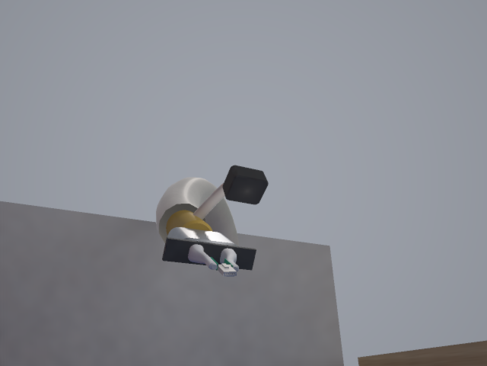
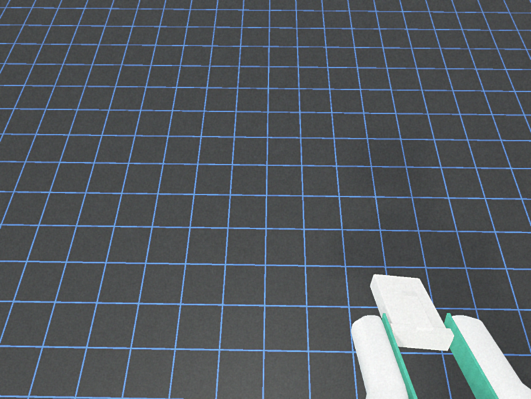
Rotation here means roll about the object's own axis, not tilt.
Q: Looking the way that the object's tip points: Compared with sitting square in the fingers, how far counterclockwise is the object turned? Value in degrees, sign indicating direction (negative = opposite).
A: -7
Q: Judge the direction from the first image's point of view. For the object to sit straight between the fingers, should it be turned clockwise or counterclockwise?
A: clockwise
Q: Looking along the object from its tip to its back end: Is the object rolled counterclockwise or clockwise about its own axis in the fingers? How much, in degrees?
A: 7 deg counterclockwise
